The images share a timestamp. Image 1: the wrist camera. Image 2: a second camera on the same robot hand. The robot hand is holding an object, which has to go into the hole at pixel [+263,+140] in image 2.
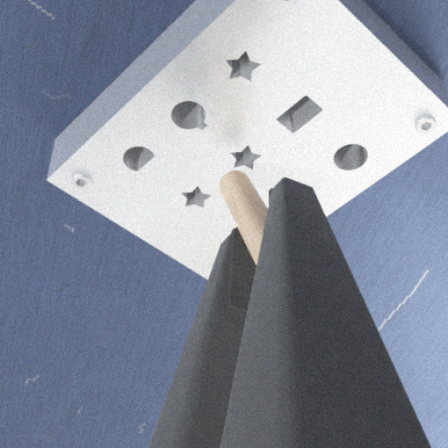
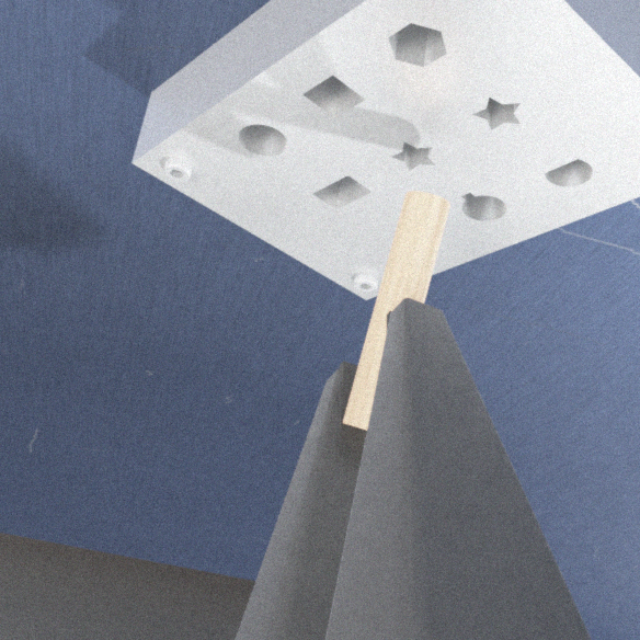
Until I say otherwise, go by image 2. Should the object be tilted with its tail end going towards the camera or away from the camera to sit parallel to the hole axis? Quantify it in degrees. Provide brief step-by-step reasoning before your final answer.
If it were straight, the object would be seen about 55° from end-on
It's seen about 75° from end-on
Its tail end leans 75 - 55 = 20° away from the camera, so its leading end points towards the camera
Answer: Towards, 20°
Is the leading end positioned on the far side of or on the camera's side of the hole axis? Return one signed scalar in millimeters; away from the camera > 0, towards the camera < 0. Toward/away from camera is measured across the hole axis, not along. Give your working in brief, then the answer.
Image 2: leading end at (428, 199), hole at (263, 140)
Image 1: leading end at (234, 185), hole at (350, 157)
Let g be the gap along the axis, d the offset away from image 2's camera, and s the offset to the right in image 2
s ≈ 25.7 mm
In image 2 it looks 3.0 mm out along the axis: 0.8 g + 0.6 d - 0.07 s = 3.0
In image 1 it looks -0.4 mm out along the axis: 0.65 g - 0.7 d - 0.29 s = -0.4
Solving: g = 8.0 mm, d = -2.7 mm
Answer: -2.7
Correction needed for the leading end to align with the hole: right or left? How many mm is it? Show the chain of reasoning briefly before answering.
Leading end at (428, 199), hole at (263, 140)
Gap along the axis ≈ 8.0 mm
Pushed straight in, it lands at (432, 155)
Its miss has a component of 169.8 px right
Scale that way ≈ 6.61 px/mm
Offset = 169.8 / 6.61 = 25.7 mm
Answer: Left, 25.7 mm
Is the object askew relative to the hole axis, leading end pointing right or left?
Right
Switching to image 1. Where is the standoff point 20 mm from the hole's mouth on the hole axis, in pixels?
(366, 220)
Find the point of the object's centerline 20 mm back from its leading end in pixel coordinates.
(255, 223)
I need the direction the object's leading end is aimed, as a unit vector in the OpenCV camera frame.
[-0.18, -0.38, 0.91]
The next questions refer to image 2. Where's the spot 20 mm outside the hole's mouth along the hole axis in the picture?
(240, 252)
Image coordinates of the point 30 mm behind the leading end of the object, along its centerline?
(374, 397)
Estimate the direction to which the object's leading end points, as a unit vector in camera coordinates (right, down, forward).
[0.27, -0.96, 0.10]
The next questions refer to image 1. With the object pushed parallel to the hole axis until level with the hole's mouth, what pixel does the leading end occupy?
(232, 161)
